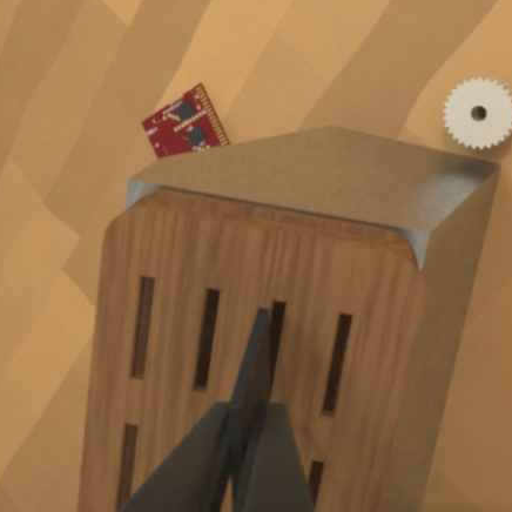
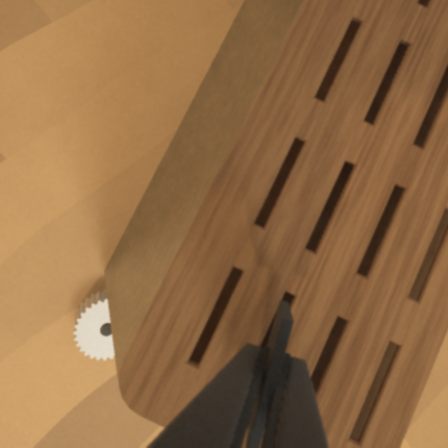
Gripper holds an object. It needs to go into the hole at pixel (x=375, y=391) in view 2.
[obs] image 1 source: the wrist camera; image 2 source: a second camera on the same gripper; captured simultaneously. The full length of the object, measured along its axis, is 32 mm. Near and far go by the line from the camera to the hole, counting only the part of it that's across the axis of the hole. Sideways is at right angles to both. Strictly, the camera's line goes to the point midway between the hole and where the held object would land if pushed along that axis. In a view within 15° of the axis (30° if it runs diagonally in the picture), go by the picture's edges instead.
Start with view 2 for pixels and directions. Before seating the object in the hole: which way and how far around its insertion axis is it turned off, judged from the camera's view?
counterclockwise 9°

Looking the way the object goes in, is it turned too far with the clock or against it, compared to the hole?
Against it

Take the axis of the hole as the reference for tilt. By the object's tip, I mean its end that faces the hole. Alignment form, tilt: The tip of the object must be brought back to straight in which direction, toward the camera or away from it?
The tip must be brought back 2° toward the camera.

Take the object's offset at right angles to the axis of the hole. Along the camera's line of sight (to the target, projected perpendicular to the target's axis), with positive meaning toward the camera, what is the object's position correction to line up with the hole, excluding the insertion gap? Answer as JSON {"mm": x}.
{"mm": -17.5}

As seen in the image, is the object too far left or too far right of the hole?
Too far left

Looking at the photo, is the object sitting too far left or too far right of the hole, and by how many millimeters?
Too far left, 21.5 mm
